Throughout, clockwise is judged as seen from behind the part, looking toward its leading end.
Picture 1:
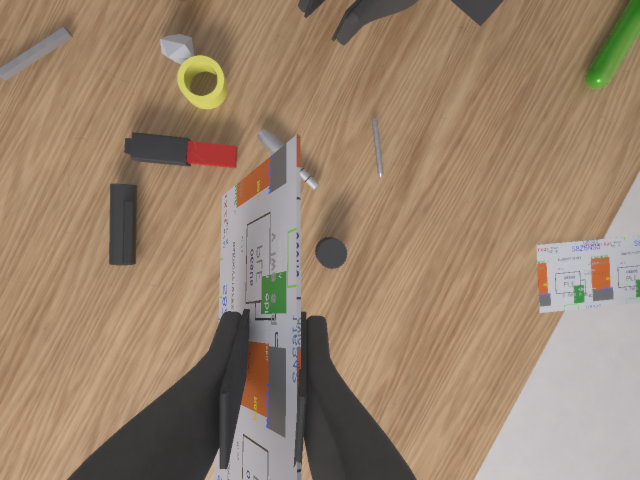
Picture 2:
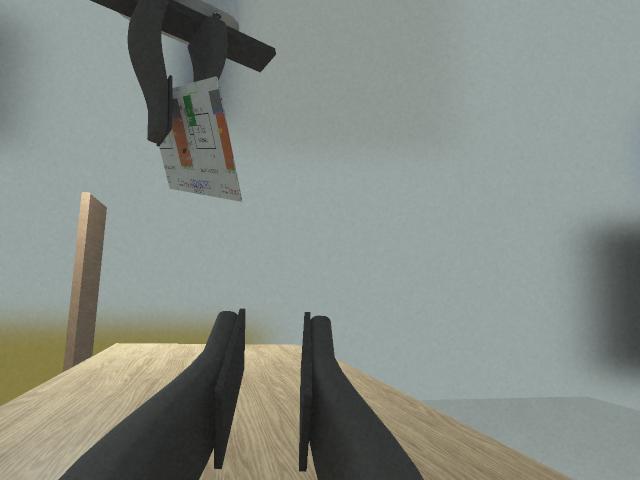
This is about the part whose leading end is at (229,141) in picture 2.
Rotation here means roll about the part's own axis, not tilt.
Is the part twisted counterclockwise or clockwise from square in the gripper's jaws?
clockwise
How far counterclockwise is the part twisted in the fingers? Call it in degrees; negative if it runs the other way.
-25.3
